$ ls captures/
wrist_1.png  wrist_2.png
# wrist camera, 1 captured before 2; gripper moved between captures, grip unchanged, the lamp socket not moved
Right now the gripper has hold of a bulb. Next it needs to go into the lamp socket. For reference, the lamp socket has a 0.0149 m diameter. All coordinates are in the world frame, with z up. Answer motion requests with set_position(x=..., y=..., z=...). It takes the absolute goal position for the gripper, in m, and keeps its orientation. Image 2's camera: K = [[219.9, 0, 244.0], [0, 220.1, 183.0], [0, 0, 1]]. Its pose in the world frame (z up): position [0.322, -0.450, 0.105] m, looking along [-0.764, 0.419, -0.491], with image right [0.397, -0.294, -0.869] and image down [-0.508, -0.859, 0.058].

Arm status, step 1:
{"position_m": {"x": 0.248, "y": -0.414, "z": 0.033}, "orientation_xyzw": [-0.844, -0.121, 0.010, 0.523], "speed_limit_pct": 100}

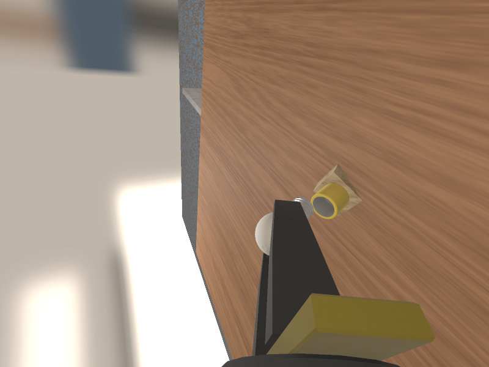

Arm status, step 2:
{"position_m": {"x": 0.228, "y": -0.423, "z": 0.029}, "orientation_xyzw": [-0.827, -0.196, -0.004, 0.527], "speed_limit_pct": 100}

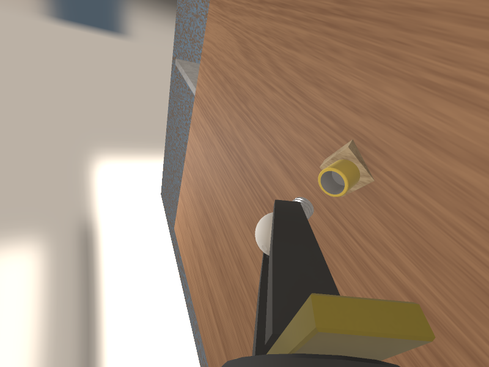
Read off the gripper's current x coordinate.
0.228

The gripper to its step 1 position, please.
set_position(x=0.248, y=-0.414, z=0.033)
